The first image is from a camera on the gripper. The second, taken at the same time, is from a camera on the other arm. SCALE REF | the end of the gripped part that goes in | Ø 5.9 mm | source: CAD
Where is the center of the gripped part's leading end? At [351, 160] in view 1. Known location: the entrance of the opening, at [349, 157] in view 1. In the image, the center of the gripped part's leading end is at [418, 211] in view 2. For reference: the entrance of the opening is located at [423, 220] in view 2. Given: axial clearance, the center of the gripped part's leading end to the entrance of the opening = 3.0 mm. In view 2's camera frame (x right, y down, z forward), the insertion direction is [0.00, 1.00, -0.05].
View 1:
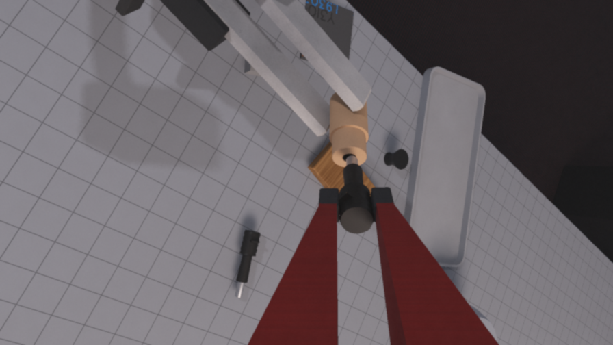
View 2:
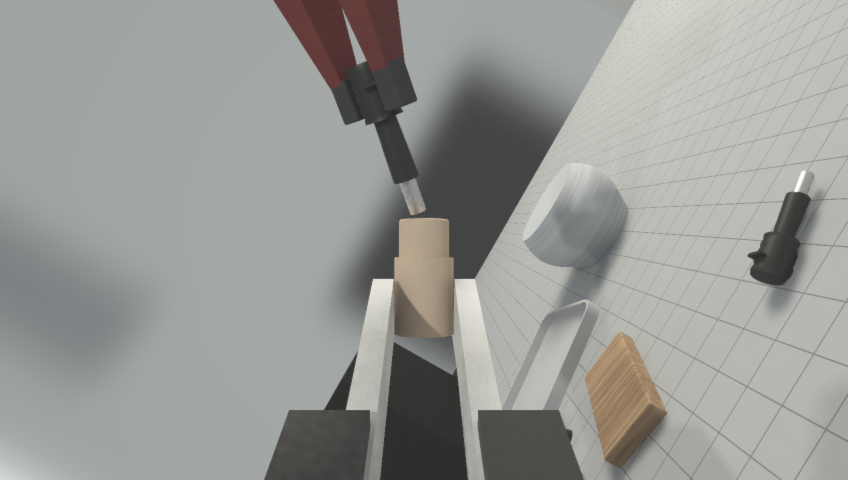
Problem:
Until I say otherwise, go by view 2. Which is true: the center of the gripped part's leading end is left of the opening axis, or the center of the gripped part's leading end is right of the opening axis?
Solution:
Left
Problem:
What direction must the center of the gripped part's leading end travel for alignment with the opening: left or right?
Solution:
Right
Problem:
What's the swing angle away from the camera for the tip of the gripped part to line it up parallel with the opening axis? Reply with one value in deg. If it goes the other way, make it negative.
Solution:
-19.5
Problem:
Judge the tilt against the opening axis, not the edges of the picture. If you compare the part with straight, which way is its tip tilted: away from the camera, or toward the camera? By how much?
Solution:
Away from the camera, 19.5 degrees
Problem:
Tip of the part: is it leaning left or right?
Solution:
Right.
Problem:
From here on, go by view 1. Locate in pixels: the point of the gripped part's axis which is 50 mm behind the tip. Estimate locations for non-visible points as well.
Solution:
[356, 215]
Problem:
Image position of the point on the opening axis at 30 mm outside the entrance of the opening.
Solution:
[350, 208]
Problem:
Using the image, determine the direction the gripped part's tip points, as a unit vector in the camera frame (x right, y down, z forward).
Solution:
[0.06, -0.47, 0.88]
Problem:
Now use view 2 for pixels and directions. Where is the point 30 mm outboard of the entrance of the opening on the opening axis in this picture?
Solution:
[423, 137]
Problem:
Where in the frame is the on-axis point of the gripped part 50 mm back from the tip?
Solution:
[368, 74]
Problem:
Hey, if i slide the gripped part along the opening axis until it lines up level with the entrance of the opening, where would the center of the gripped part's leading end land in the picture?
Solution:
[418, 220]
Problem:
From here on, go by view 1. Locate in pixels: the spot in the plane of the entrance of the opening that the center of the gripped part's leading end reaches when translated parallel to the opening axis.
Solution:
[351, 155]
